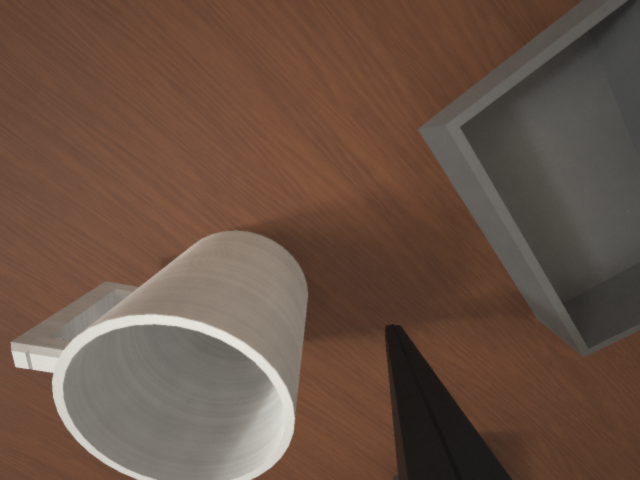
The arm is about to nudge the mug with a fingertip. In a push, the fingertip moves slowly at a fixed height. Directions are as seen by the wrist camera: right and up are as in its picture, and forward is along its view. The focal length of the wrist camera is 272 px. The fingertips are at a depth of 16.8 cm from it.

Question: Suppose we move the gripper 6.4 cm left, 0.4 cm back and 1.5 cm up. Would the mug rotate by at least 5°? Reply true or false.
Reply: false

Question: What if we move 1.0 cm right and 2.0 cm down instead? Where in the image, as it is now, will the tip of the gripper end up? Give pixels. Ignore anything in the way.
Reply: [407, 361]

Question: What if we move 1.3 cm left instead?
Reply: [370, 328]

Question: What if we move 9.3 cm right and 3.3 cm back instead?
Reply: [597, 350]
